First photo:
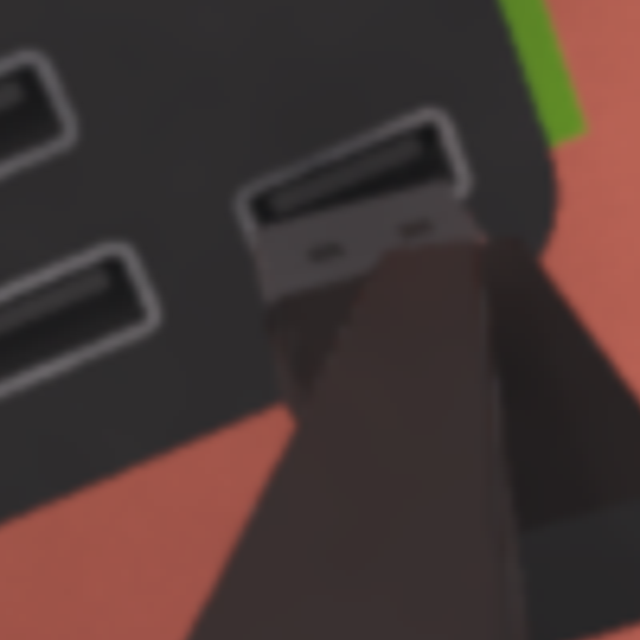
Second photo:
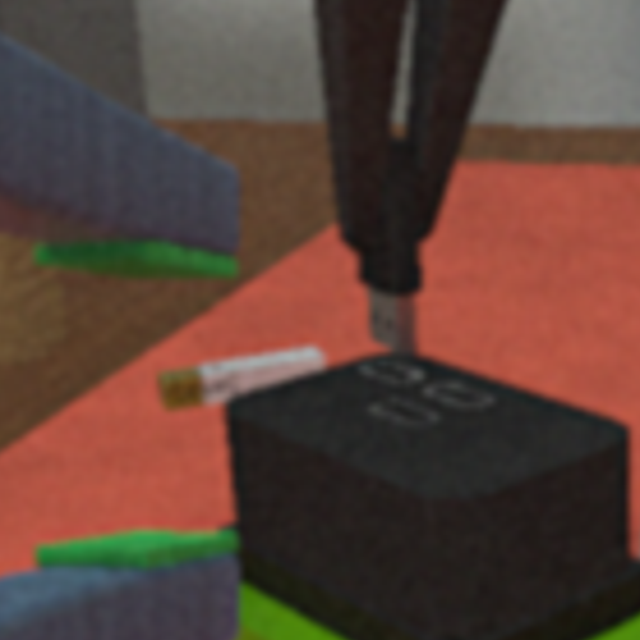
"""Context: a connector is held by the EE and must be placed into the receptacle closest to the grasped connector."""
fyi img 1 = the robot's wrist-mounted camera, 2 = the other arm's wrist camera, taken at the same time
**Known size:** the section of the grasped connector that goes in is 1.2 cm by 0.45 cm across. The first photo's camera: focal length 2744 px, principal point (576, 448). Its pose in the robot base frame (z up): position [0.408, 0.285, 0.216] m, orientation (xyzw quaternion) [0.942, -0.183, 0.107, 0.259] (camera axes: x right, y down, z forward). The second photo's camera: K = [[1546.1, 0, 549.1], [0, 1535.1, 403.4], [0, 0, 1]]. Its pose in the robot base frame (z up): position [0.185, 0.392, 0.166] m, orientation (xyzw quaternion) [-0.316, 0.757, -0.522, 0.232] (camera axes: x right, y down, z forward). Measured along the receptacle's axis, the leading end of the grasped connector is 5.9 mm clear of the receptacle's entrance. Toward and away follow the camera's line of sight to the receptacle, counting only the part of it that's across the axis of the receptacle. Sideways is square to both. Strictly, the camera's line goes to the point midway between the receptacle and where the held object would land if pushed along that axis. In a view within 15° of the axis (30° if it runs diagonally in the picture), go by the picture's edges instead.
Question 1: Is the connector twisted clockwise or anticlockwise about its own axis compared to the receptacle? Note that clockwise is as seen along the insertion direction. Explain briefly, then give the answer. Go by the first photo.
Across its tip, its midline runs from (255, 263) to (452, 212)
Matched to the receptacle, that would run from (260, 278) to (448, 197)
So it's rolled about 9° clockwise
Answer: clockwise
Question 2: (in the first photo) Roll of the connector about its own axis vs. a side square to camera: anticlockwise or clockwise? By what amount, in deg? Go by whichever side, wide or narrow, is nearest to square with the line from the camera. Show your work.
Across its tip, its midline runs from (255, 263) to (452, 212)
Square to the camera, that would run from (266, 289) to (443, 185)
So it's rolled about 18° clockwise
Answer: 18° clockwise
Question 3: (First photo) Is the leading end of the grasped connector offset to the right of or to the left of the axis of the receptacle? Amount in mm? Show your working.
Tip at (355, 237), receptacle at (353, 192)
Gap along the axis ≈ 5.9 mm
Pushed straight in, it lands at (332, 200)
Its miss has a component of 22.1 px to the left
Scale that way ≈ 16.57 px/mm
Offset = 22.1 / 16.57 = 1.3 mm
Answer: 1.3 mm left
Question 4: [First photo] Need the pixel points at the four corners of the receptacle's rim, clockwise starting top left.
(243, 197), (435, 116), (461, 187), (272, 267)
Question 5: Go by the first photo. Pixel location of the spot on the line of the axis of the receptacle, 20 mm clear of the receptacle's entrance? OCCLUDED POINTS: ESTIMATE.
(437, 328)
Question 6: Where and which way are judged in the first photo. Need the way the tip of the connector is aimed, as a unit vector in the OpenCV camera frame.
[-0.30, -0.45, 0.84]
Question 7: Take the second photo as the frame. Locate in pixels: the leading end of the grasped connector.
(393, 345)
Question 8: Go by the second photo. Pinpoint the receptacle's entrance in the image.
(391, 372)
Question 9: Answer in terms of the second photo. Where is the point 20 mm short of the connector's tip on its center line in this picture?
(388, 248)
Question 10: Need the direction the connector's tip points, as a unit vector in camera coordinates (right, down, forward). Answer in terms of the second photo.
[0.02, 0.94, 0.35]
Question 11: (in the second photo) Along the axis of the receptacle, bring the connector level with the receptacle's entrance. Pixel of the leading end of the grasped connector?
(395, 373)
